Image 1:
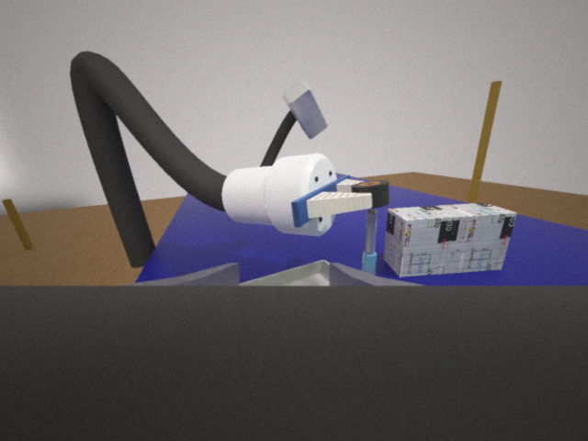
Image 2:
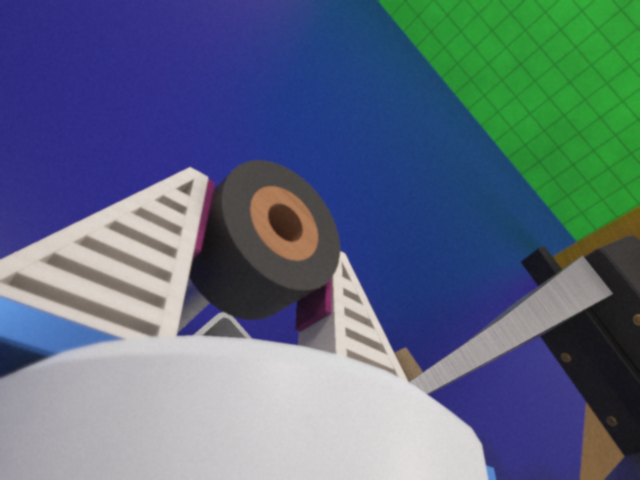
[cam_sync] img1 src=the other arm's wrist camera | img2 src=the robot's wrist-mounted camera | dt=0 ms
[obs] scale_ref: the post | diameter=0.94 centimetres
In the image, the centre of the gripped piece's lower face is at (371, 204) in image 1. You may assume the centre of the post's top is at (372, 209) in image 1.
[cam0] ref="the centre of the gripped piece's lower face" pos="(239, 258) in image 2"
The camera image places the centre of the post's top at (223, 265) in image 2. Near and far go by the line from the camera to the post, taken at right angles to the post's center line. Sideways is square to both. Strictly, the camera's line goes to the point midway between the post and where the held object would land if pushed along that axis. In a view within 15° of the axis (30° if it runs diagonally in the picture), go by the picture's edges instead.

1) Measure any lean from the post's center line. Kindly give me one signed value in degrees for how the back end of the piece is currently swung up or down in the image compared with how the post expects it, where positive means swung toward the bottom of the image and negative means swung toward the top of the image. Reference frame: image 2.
+4°

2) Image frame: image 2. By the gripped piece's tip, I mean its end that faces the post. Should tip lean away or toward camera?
toward
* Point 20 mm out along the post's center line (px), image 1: (373, 188)
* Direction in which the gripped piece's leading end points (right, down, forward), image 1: [0.17, 0.95, 0.26]
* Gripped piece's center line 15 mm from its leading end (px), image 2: (274, 231)
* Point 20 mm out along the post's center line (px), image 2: (269, 220)
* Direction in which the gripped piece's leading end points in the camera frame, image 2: [-0.63, 0.44, 0.63]
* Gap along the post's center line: 6 mm
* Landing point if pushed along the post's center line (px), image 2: (227, 270)
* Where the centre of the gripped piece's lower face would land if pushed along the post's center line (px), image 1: (370, 210)
